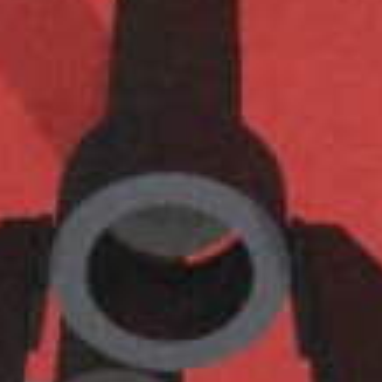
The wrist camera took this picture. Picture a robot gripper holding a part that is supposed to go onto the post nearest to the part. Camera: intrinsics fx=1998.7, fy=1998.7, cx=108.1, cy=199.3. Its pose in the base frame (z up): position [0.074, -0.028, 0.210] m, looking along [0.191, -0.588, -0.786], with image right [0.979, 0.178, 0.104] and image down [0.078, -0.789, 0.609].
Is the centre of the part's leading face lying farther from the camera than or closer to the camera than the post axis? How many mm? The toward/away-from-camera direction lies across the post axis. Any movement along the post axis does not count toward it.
4.2 mm closer
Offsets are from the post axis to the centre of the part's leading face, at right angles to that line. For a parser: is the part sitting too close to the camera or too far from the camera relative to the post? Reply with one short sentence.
It is too close to the camera.
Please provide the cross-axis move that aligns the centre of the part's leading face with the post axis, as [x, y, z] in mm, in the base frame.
[0.6, -4.1, 0.1]
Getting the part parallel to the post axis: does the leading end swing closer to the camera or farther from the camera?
Closer
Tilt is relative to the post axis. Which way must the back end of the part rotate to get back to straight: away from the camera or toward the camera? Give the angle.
Away from the camera, 3.2°
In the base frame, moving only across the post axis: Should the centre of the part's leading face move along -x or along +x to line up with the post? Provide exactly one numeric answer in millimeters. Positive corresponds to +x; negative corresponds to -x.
0.6
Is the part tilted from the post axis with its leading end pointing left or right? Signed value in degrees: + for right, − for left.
0.2
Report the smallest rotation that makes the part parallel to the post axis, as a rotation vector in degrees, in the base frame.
[3, 1, 0]
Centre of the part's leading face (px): (172, 198)
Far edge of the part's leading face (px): (169, 291)
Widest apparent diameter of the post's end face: 145 px
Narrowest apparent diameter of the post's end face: 116 px
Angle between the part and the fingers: 11.6°
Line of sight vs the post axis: 36.2°
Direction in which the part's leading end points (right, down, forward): [0.05, -0.55, 0.84]
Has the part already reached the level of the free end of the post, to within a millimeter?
No
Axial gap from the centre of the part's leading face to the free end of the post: 5.6 mm
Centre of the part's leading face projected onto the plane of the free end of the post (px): (173, 162)
